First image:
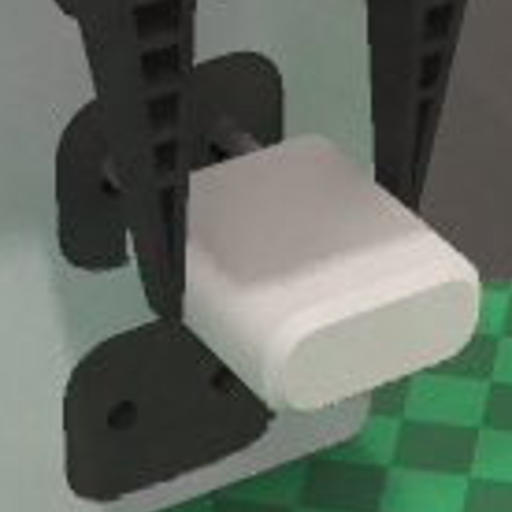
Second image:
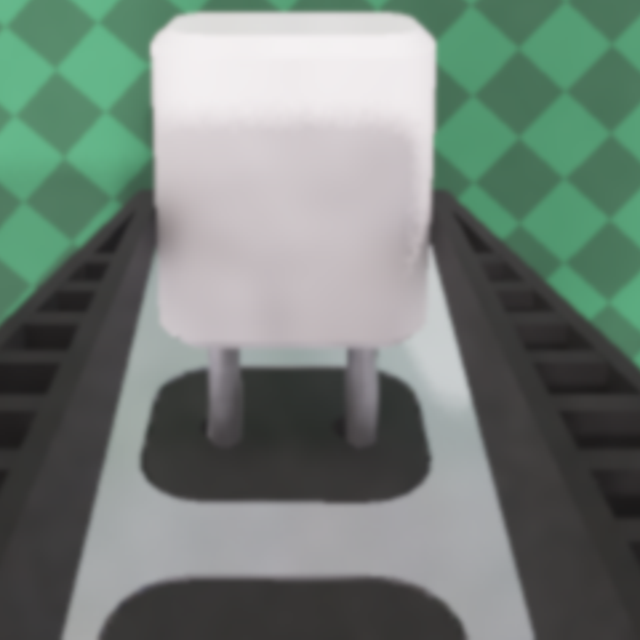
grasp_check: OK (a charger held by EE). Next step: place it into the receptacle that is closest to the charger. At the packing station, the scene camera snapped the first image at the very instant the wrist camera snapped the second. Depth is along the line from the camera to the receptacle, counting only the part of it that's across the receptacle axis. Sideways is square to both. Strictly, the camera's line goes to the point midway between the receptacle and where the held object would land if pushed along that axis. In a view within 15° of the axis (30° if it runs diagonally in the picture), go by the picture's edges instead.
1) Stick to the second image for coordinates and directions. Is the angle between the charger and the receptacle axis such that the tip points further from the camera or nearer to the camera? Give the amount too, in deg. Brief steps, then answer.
If it were straight, the charger would be seen about 55° from end-on
It's seen about 55° from end-on
Its rear end leans 55 - 55 = 0°
Final answer: 0°
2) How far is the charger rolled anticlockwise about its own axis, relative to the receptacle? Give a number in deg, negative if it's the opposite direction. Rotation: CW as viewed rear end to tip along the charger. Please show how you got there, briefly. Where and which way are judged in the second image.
Across its tip, its midline runs from (210, 440) to (375, 440)
Matched to the receptacle, that would run from (210, 440) to (375, 440)
So it's rolled about 0°
Final answer: 0
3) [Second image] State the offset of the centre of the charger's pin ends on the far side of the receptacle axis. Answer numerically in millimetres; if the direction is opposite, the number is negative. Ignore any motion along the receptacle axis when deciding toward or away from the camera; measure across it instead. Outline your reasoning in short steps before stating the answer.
The second image: tip at (293, 440), receptacle at (285, 426)
The first image: tip at (165, 145), receptacle at (171, 162)
Let g be the gap along the axis, d the offset away from the second image's camera, and s the offset to the right in the second image
s ≈ 1.0 mm
In the second image it looks -1.8 mm out along the axis: 0.83 g + 0.56 d = -1.8
In the first image it looks -1.2 mm across the axis (down is positive): 0.61 d + 0.8 s = -1.2
Solving: g = 0.0 mm, d = -3.3 mm
Final answer: -3.3
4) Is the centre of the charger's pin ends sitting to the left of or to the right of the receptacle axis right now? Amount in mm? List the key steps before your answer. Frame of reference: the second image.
Tip at (293, 440), receptacle at (285, 426)
Gap along the axis ≈ 0.1 mm
Pushed straight in, it lands at (293, 441)
Its miss has a component of 7.2 px to the right
Scale that way ≈ 7.03 px/mm
Offset = 7.2 / 7.03 = 1.0 mm
Final answer: 1.0 mm right
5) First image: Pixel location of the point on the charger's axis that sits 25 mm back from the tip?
(251, 224)
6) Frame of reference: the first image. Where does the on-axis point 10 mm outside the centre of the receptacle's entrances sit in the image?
(205, 192)
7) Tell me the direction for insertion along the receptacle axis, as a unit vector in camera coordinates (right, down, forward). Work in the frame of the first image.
[-0.51, -0.40, 0.76]
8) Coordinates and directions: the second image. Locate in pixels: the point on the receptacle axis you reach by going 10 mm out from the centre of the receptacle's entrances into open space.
(285, 363)
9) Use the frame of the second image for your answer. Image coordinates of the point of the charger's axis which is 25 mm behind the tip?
(293, 275)
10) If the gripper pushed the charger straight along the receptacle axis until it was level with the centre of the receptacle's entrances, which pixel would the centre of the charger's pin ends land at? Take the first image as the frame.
(165, 145)
